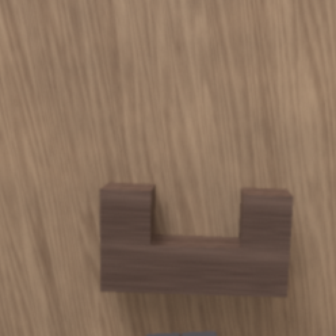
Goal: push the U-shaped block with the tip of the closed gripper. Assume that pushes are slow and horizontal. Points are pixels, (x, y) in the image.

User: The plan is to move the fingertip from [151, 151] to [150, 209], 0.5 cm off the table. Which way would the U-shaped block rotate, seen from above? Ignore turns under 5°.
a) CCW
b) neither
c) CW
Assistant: a
